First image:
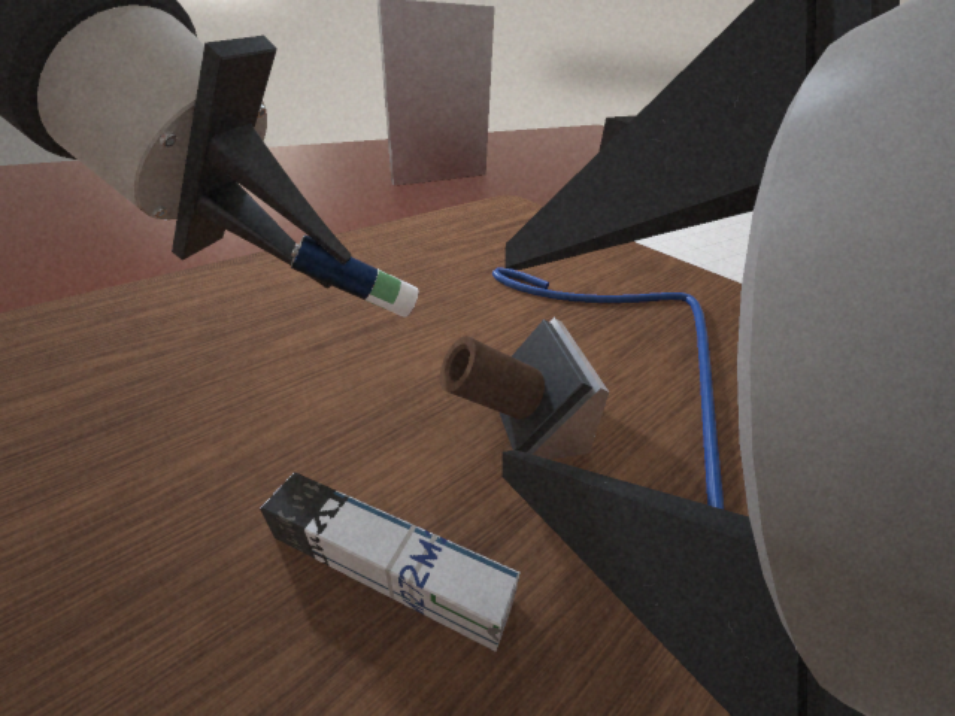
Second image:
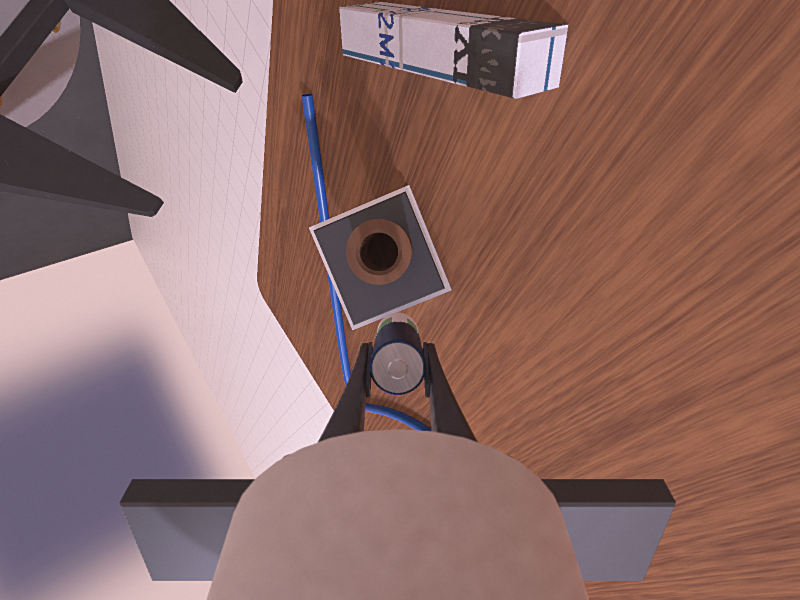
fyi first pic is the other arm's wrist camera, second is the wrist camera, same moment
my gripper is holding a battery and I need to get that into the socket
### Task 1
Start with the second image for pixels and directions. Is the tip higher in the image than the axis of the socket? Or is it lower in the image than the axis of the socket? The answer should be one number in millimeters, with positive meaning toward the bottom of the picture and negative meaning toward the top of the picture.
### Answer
27.6

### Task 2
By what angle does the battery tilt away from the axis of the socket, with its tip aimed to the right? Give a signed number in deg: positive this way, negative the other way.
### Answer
-2.4

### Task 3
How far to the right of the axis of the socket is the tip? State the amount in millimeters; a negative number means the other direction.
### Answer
8.2
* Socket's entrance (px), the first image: (456, 363)
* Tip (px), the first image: (410, 302)
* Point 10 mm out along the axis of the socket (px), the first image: (437, 355)
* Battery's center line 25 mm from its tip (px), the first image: (357, 278)
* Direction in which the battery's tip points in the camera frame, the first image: [0.81, 0.34, 0.49]
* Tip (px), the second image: (397, 332)
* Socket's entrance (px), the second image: (378, 252)
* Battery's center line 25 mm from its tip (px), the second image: (397, 347)
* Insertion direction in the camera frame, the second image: [0.04, -0.11, 0.99]
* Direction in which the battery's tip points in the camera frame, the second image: [0.00, -0.11, 0.99]
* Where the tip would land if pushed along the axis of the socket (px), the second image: (399, 323)
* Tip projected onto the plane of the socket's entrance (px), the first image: (449, 321)
